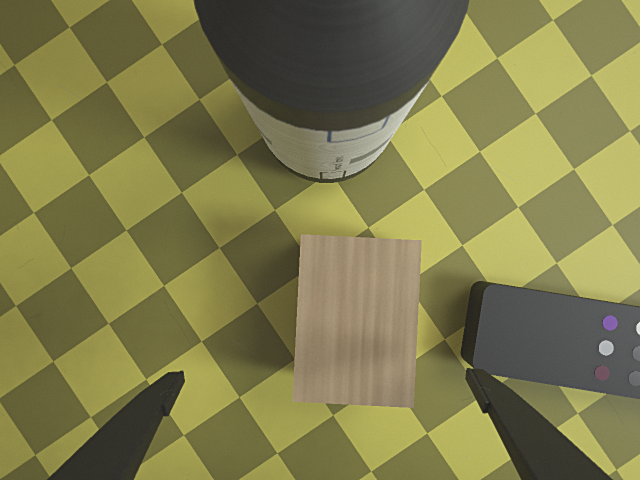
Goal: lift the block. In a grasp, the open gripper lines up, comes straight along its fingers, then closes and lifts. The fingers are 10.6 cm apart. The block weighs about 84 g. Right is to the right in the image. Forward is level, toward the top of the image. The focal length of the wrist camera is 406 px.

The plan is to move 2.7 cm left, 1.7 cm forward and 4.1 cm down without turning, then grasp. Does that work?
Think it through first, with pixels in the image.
Open fingertips: [157, 311] and [378, 309]
Their height above the table: 1.7 cm
Way in: a finger hits the block at [386, 340].
Answer: No

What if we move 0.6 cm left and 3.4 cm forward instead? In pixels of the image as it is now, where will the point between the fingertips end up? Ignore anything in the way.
[309, 285]

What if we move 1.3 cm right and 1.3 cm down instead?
[355, 363]

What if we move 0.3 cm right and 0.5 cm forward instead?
[332, 360]

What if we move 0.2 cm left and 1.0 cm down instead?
[318, 366]

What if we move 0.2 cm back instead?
[324, 380]

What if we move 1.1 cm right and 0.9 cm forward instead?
[354, 349]

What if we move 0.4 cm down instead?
[324, 371]
